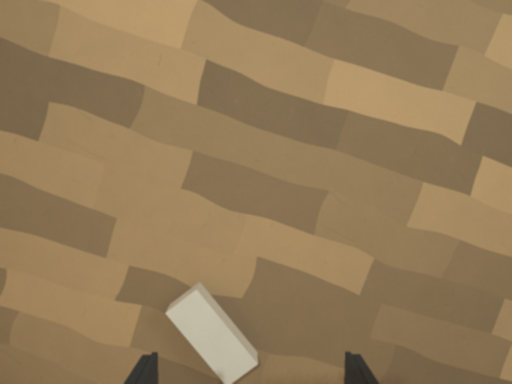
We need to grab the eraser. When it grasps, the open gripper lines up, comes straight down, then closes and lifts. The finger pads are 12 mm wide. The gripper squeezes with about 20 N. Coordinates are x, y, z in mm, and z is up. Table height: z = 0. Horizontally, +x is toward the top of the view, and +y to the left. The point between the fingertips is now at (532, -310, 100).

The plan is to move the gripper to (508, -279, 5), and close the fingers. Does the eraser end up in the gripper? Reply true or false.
true
